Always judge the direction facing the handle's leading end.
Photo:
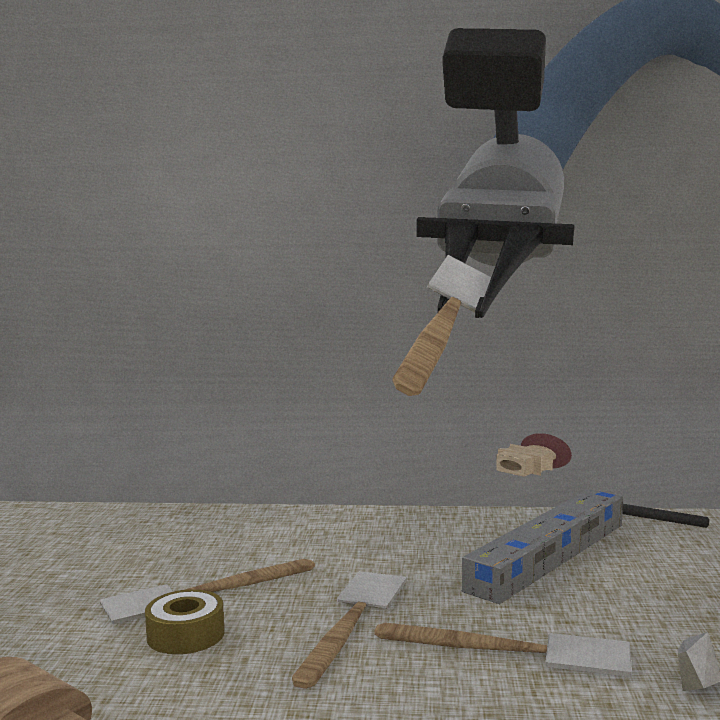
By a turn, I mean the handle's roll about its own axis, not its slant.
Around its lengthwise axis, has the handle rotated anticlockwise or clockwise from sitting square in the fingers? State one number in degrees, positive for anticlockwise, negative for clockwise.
-24

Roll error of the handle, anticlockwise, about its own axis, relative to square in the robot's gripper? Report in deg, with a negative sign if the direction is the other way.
-24
